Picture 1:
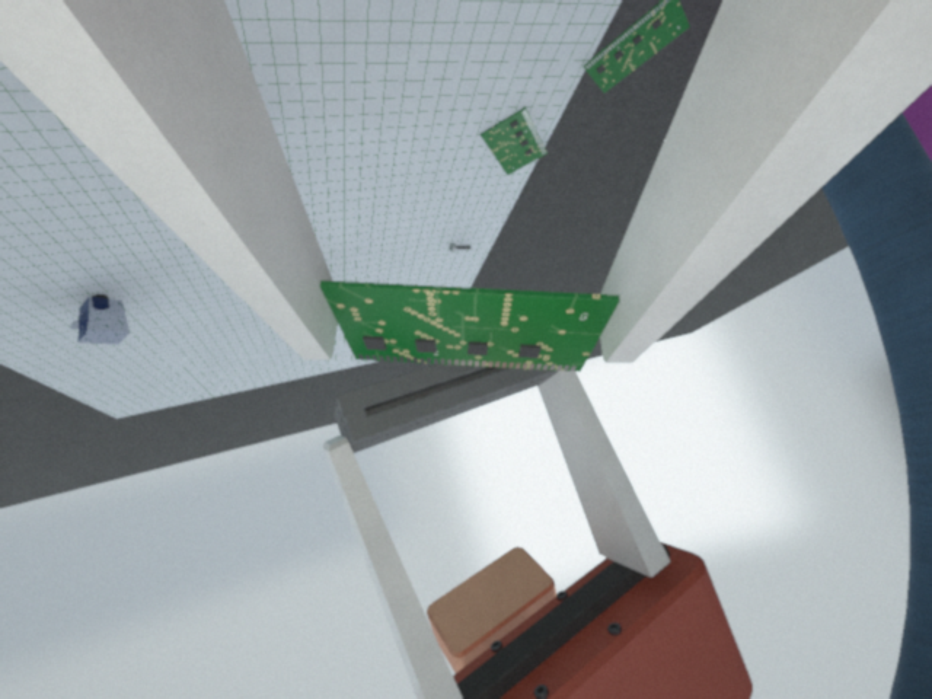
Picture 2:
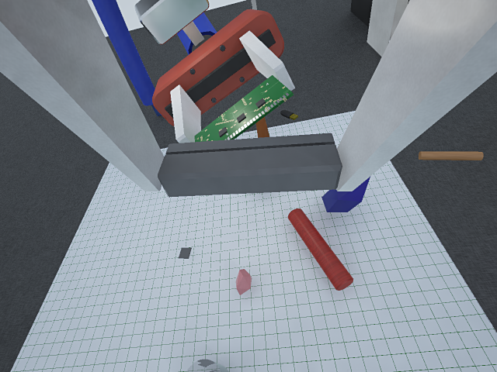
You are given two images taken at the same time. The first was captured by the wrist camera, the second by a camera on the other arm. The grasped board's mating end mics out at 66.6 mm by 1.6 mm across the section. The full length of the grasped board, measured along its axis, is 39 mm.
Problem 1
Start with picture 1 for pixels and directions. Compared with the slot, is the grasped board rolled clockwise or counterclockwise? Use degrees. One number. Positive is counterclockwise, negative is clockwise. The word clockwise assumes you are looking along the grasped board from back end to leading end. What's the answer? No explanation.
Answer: -28
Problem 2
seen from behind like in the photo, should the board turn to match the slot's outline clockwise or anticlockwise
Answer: anticlockwise
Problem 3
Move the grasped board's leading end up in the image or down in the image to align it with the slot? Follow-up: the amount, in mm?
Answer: Up, 1.4 mm
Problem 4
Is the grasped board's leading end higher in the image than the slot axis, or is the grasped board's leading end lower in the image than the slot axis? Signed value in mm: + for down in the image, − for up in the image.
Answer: 1.4
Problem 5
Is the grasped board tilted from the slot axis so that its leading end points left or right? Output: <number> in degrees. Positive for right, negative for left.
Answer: 17
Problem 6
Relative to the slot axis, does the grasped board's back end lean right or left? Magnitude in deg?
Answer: Left, 17°
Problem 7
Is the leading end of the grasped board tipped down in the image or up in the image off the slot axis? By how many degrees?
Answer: Down, 3°
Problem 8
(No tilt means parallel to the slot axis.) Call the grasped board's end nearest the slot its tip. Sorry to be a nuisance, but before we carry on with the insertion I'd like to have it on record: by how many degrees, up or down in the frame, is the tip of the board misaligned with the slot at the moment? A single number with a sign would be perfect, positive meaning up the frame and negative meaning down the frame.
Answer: -3°
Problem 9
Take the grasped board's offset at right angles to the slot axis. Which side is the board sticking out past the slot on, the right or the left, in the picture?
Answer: left
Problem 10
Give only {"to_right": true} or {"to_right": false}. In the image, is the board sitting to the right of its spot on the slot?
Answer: {"to_right": false}
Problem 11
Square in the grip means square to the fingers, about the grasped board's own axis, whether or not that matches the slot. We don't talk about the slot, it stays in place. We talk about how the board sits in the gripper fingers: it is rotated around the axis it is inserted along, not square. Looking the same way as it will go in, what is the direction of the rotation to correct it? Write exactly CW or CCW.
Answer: CCW
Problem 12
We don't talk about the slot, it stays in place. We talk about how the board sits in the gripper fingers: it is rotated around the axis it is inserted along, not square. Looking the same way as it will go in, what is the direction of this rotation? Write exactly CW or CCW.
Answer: CW
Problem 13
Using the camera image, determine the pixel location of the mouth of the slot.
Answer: (463, 378)
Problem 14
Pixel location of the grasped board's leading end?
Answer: (467, 363)
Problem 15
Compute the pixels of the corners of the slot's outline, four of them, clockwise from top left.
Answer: (365, 406), (542, 348), (545, 354), (368, 414)
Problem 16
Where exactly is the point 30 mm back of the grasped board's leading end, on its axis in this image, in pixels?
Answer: (468, 312)
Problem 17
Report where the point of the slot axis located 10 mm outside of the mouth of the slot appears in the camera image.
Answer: (472, 368)
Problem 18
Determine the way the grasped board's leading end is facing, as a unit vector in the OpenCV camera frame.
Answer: [0.00, 0.44, 0.90]
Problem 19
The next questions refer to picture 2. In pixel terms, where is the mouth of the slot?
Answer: (249, 150)
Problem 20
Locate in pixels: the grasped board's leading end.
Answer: (243, 131)
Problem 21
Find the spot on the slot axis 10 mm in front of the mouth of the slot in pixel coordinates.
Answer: (249, 138)
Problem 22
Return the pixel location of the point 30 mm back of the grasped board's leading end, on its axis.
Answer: (234, 112)
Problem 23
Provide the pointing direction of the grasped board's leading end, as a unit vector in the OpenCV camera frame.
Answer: [0.20, 0.59, -0.79]
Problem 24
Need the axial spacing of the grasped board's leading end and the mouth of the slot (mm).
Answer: 16.9 mm
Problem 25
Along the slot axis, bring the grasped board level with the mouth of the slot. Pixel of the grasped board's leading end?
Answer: (241, 151)
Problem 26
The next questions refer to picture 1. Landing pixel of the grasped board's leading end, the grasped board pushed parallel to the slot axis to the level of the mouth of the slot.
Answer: (452, 381)
